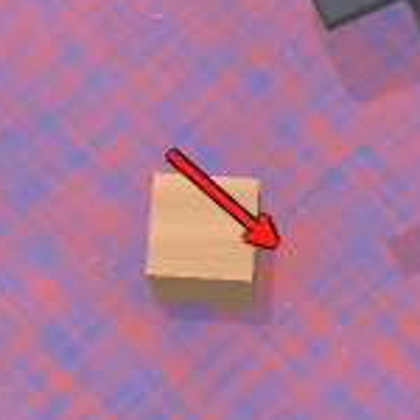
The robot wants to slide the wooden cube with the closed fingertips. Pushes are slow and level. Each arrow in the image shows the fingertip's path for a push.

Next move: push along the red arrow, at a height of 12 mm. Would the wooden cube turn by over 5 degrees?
Yes
